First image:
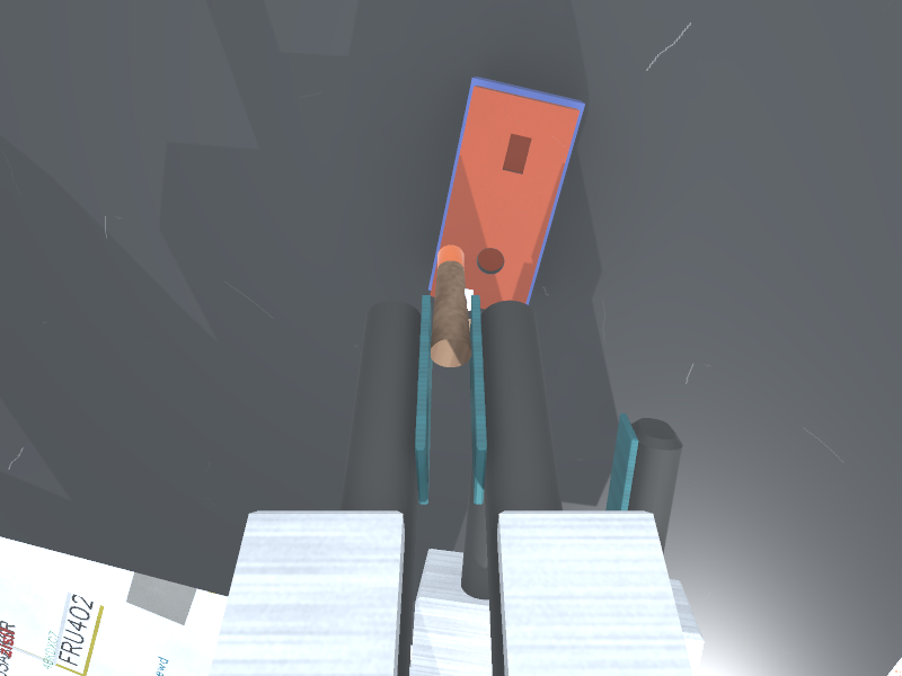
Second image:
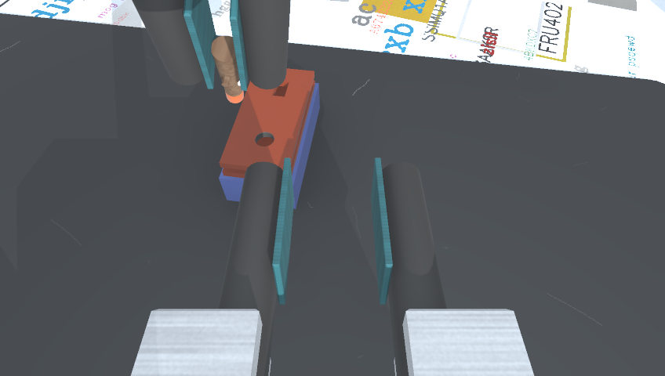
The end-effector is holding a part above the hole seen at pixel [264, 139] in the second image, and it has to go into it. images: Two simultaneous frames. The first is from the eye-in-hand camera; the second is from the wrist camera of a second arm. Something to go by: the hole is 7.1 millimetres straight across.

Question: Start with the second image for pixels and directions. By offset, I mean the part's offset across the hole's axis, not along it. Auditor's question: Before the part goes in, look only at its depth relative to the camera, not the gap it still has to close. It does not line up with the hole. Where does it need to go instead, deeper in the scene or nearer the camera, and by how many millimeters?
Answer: Nearer the camera, 7.9 mm
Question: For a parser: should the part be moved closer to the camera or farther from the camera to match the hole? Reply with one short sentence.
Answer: It should be moved closer to the camera.
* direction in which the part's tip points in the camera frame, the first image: [0.00, -0.72, 0.70]
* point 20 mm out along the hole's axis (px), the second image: (257, 101)
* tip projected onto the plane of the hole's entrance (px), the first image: (458, 236)
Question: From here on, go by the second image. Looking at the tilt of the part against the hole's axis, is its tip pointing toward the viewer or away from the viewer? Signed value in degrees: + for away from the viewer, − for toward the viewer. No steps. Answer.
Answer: 23
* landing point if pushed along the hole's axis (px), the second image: (243, 127)
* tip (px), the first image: (450, 255)
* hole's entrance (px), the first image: (490, 261)
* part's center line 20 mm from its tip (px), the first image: (450, 312)
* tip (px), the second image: (235, 95)
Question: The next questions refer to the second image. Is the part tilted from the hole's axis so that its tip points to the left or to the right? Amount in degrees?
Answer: 2 deg left
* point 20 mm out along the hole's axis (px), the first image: (485, 285)
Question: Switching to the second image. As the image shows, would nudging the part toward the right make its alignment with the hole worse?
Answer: No
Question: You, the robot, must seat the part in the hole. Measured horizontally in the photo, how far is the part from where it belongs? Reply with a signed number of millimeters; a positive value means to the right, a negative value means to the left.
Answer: -7.0 mm
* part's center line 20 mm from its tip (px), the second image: (229, 68)
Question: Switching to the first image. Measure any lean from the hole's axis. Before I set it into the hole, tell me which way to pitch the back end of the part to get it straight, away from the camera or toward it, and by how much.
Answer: Toward the camera by 20°
